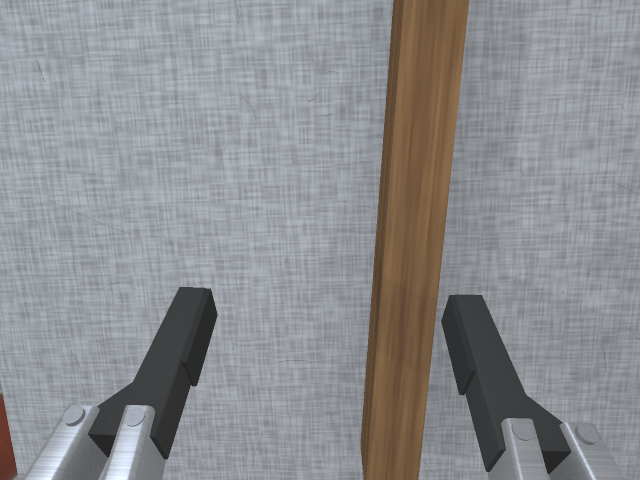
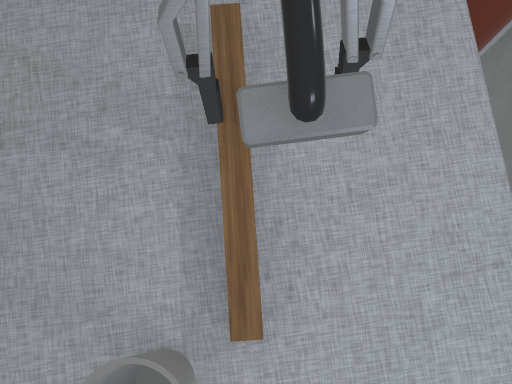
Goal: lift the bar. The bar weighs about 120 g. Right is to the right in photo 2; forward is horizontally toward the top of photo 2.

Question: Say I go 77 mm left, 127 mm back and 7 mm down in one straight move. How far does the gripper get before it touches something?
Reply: All the way
